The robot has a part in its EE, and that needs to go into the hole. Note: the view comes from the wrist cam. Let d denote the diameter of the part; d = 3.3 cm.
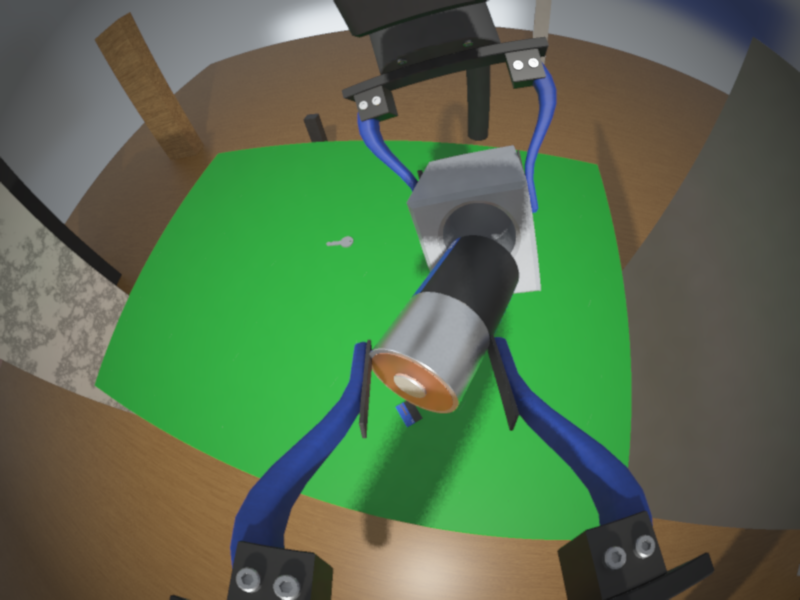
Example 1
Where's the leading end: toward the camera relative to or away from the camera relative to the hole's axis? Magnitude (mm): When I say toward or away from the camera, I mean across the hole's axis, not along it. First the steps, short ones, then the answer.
Leading end at [482, 267], hole at [479, 239]
Gap along the axis ≈ 15.9 mm
Pushed straight in, it lands at [483, 248]
Its miss has a component of 9.4 px away from the camera
Scale that way ≈ 1.89 px/mm
Offset = 9.4 / 1.89 = 5.0 mm
Answer: Away, 5.0 mm

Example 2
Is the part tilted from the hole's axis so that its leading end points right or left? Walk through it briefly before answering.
Leading end at [482, 267]
50 mm back along its center line: [427, 358]
If it were straight, that would be at [476, 358]
The difference has a component of 50.4 px left
At about 3.11 px/mm, that's 50.4 / 3.11 = 16.2 mm
Its rear end leans asin(16.2 / 50) = 19° that way, so its leading end points right
Answer: Right

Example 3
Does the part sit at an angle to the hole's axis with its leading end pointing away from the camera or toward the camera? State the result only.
Toward

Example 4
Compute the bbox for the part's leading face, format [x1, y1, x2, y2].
[447, 234, 519, 297]

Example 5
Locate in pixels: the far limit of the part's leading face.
[482, 295]

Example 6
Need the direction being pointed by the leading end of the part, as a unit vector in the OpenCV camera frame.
[0.50, -0.68, 0.54]

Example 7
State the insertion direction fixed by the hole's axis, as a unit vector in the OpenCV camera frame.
[0.21, -0.65, 0.73]

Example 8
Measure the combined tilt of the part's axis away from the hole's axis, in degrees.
20°
